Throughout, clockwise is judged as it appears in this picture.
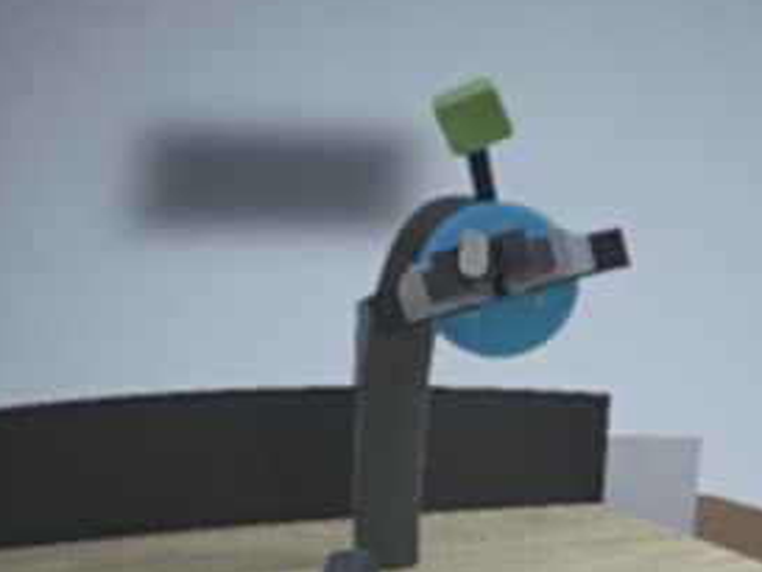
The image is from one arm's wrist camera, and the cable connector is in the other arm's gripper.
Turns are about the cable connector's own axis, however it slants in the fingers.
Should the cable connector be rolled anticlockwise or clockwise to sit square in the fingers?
anticlockwise
